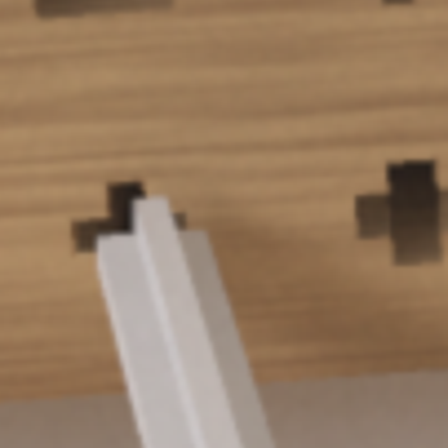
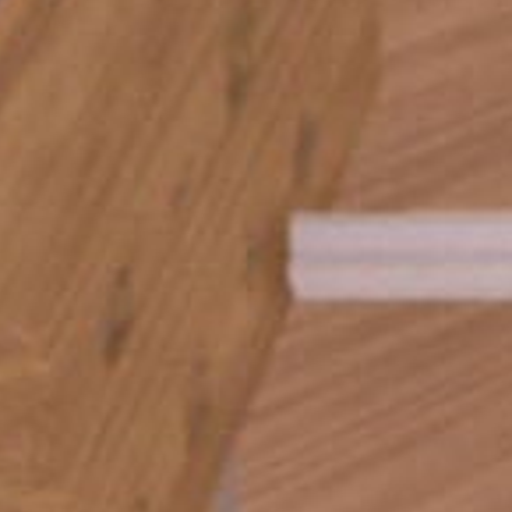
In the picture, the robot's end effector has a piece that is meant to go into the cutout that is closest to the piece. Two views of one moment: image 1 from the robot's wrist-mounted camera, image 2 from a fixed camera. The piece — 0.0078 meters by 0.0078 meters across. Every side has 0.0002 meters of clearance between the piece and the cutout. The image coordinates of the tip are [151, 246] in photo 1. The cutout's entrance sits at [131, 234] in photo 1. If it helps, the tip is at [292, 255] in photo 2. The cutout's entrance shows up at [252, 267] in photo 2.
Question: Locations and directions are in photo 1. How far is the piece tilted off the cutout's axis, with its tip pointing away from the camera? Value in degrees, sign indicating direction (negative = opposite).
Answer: 2

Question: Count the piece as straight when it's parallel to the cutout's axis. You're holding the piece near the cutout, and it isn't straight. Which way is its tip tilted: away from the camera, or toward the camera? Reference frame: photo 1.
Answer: away

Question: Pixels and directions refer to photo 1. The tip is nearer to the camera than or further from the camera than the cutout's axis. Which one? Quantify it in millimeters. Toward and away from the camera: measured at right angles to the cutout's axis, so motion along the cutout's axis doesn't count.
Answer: 1 mm nearer

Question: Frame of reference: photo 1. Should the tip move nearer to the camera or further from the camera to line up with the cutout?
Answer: further

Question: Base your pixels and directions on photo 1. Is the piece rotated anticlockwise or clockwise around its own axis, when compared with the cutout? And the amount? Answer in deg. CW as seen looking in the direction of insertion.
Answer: 5° clockwise

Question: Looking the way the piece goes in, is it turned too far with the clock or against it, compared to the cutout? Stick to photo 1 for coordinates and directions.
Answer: With it

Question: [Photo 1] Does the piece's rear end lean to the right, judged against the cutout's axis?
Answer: yes

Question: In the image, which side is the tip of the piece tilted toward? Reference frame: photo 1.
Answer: Left
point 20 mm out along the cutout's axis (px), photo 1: [121, 370]
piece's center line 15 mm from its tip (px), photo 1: [178, 341]
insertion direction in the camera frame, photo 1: [-0.04, -0.46, 0.89]
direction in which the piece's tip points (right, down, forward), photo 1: [-0.19, -0.43, 0.88]
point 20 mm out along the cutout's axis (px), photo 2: [466, 289]
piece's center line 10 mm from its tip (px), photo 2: [400, 255]
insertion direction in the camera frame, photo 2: [-0.95, -0.08, 0.31]
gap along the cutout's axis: 3 mm
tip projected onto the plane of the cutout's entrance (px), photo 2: [256, 252]
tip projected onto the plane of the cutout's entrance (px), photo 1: [152, 224]

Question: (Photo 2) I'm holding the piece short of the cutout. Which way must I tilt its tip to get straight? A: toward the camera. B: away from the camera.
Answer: B

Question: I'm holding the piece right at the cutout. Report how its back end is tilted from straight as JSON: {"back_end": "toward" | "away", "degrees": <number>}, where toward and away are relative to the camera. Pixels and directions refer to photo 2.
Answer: {"back_end": "away", "degrees": 7}
